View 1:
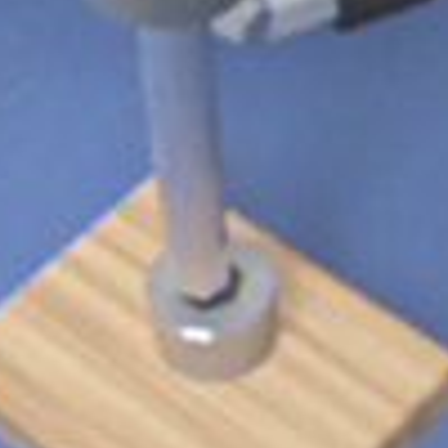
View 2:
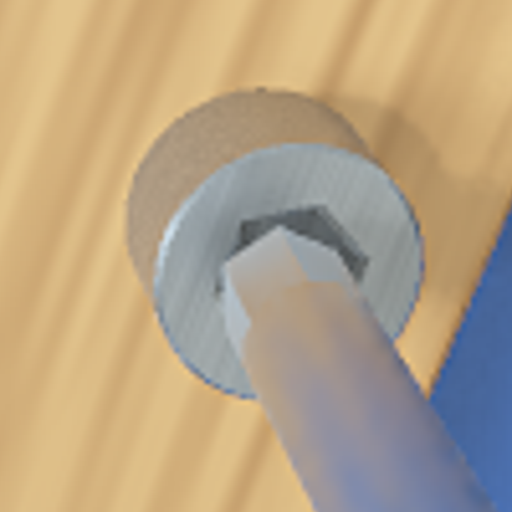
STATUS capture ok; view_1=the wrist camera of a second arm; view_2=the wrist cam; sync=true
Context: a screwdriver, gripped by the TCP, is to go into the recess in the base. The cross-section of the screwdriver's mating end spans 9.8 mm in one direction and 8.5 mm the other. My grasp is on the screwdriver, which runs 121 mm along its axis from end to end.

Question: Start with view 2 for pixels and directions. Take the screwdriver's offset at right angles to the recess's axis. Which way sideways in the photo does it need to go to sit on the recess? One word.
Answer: right

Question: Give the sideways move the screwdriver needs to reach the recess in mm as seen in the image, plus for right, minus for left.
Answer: +1.6 mm

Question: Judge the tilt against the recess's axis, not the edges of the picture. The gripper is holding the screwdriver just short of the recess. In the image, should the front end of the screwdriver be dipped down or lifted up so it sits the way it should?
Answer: down

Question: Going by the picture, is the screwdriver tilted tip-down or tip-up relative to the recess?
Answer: tip-up

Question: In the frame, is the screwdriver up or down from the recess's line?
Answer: It's up from the line in the frame.
